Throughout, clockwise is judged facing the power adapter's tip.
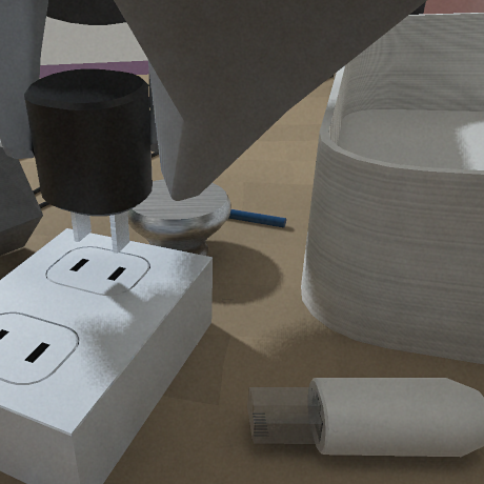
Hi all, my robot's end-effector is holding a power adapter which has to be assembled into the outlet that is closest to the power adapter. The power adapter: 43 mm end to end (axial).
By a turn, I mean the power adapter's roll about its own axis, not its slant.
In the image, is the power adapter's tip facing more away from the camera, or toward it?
Away
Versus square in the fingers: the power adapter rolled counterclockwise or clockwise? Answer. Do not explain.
Counterclockwise
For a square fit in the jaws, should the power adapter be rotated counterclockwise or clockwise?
Clockwise
